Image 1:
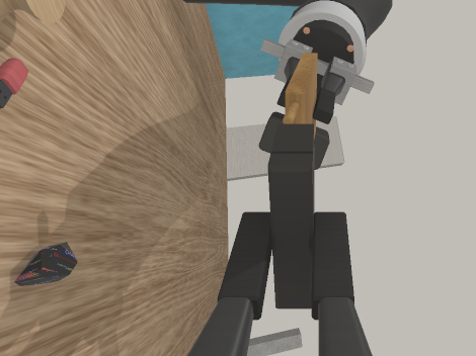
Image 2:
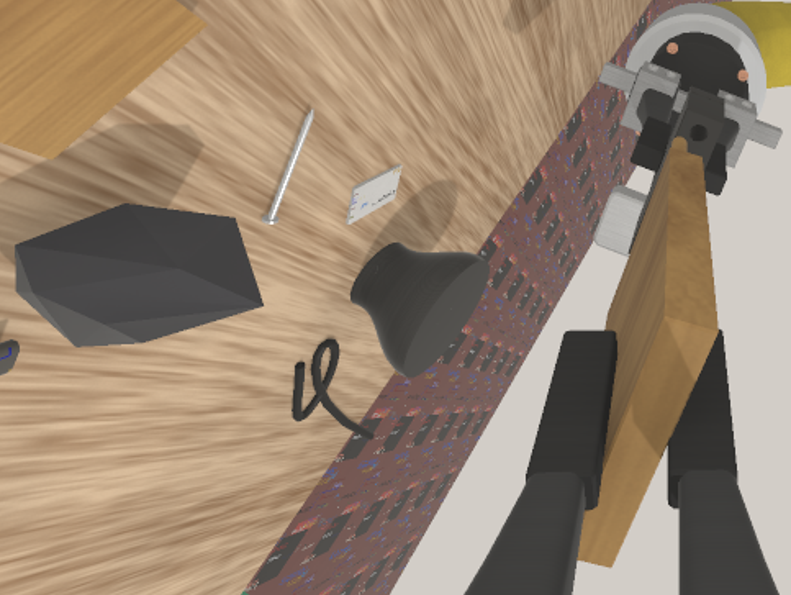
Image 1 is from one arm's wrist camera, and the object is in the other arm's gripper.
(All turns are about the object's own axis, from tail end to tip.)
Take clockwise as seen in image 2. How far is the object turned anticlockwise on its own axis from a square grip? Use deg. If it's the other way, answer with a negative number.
-20
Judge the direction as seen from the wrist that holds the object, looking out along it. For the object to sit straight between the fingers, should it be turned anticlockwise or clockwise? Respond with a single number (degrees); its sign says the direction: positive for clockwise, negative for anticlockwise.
-20
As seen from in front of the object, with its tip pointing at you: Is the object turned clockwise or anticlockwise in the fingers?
anticlockwise
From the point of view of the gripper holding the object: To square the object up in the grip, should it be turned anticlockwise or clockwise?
anticlockwise
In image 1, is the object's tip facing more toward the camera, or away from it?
toward
